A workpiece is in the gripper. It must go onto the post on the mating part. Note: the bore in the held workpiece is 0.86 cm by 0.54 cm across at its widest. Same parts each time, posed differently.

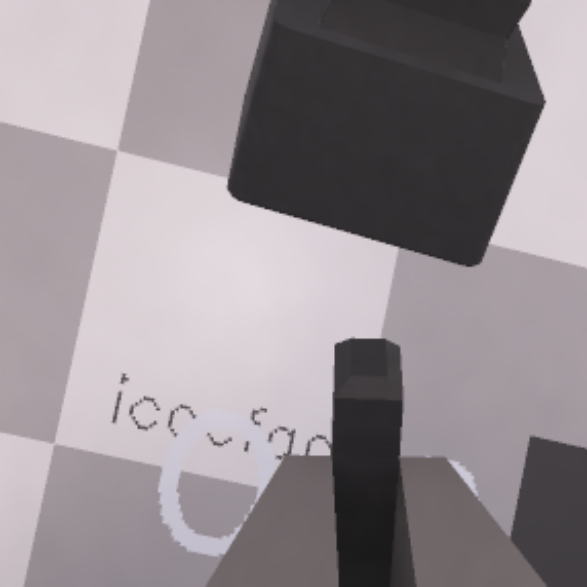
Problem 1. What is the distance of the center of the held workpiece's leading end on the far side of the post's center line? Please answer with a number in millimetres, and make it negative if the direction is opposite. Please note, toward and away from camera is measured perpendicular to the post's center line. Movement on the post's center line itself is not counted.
1
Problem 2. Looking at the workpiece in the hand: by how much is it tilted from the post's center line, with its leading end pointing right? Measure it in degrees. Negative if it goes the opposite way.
-15
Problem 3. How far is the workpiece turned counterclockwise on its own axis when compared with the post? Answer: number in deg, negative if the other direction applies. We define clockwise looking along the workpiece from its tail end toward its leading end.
0

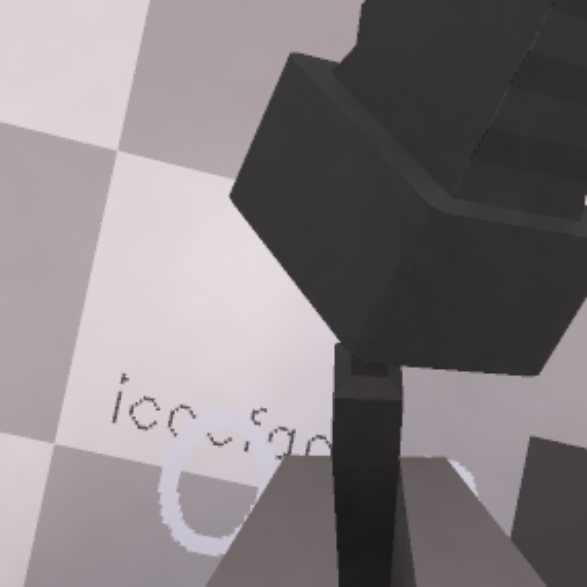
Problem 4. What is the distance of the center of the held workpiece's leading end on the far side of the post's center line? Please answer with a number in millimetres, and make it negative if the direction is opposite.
-2
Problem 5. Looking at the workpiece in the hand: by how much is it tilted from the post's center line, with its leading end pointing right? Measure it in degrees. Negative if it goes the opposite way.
-22
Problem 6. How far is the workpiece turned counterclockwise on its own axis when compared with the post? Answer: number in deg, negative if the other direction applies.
31
